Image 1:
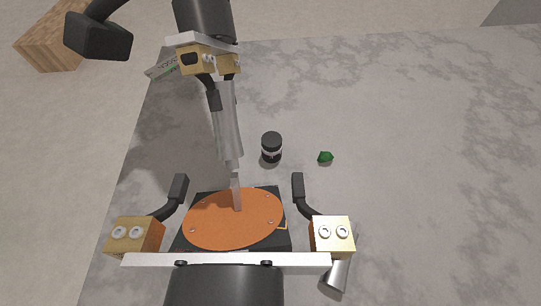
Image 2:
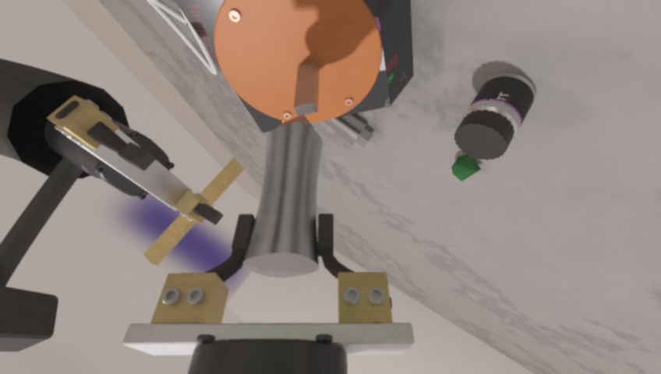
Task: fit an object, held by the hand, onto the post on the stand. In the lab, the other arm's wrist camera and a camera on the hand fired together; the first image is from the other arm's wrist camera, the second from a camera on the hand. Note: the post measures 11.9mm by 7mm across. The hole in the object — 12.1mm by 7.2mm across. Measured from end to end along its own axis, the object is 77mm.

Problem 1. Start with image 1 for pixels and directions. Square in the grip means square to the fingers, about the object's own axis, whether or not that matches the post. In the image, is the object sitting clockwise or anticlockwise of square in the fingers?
anticlockwise
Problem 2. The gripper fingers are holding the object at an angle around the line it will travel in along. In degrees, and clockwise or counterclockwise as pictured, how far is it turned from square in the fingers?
28 degrees, counterclockwise
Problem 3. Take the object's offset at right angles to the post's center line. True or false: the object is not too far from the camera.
True
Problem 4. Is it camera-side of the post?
Yes.
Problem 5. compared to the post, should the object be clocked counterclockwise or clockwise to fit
clockwise
